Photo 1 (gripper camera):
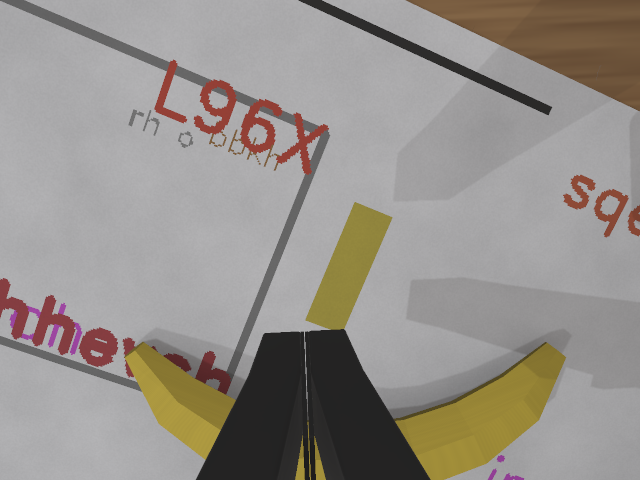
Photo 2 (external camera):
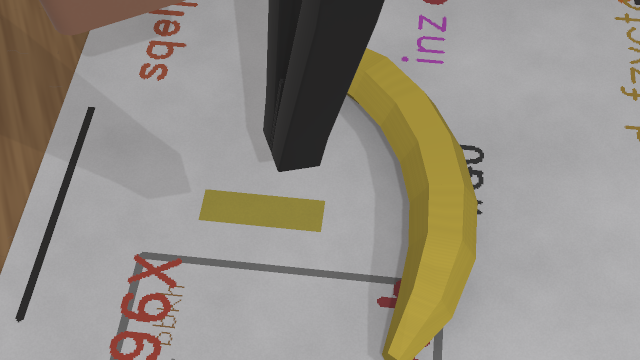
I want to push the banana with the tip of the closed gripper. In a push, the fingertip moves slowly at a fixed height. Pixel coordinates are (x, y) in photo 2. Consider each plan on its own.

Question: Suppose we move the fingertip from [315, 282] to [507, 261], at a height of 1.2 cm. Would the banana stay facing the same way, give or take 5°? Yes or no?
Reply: No

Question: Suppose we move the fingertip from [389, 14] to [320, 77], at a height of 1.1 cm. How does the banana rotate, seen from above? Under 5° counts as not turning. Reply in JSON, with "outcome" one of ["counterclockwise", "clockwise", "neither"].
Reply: {"outcome": "counterclockwise"}

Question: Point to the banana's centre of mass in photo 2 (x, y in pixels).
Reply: [408, 162]

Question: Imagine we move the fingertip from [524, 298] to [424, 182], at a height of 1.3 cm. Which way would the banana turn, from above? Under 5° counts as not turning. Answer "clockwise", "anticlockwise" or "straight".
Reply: clockwise
